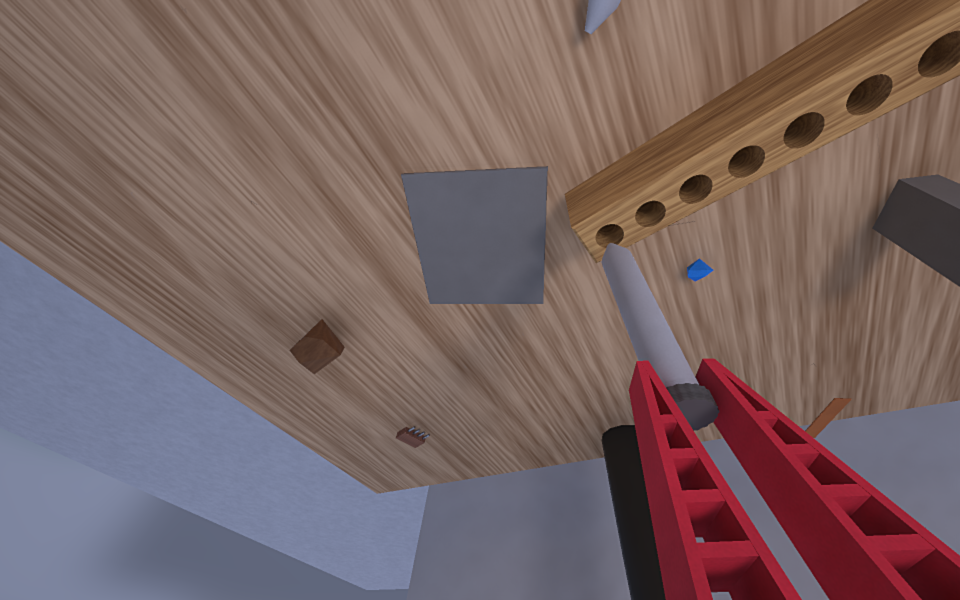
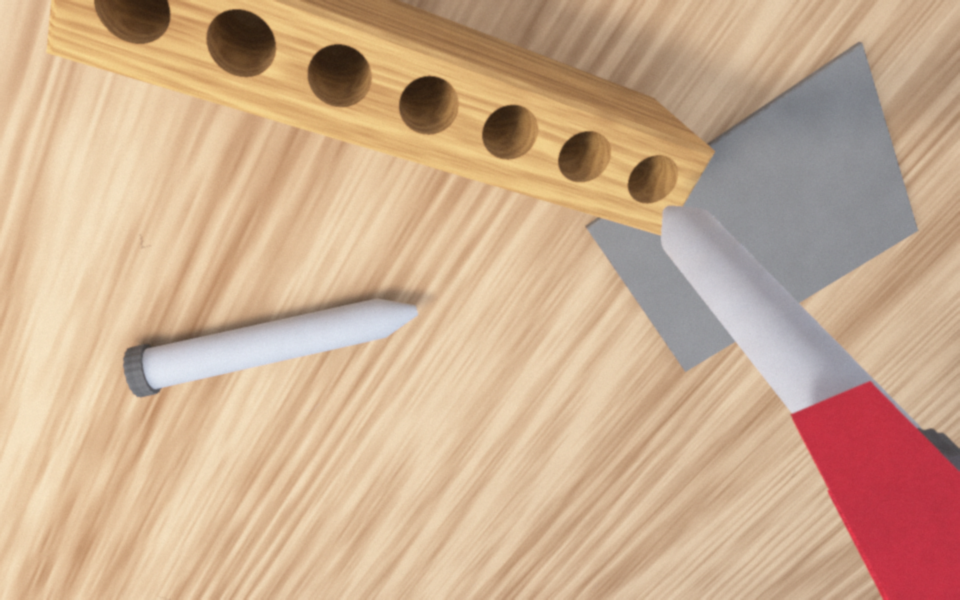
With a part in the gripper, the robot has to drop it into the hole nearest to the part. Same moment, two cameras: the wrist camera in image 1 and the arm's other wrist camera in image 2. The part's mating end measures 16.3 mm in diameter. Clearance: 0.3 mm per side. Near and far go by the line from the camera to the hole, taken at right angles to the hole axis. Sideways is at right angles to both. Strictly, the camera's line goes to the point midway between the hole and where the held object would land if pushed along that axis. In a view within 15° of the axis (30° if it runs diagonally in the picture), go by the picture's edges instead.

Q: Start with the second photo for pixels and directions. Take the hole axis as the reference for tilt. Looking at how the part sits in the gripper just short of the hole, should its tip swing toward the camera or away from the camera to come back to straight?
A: Its tip should swing 3° toward the camera.
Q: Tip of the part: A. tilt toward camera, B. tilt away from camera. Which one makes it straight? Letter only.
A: A
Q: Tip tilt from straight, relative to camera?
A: 3° away from the camera.
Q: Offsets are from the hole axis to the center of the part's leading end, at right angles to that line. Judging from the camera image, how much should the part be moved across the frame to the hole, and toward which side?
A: 2.6 mm toward the right
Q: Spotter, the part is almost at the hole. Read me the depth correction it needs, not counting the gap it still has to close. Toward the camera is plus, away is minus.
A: +1.9 mm
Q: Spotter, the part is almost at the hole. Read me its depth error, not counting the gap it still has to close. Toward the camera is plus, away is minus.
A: -1.9 mm
